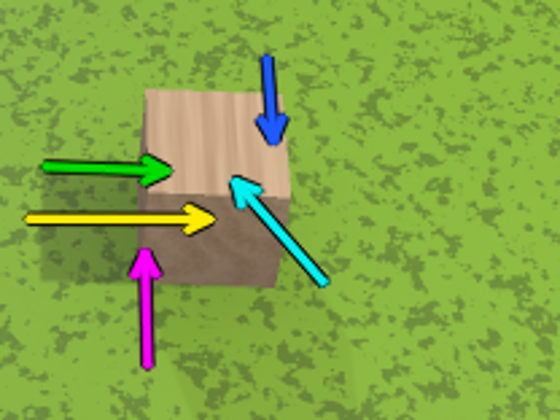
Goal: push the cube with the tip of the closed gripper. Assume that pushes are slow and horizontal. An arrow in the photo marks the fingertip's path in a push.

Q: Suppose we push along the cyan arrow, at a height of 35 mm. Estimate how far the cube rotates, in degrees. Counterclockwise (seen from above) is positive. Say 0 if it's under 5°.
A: 19
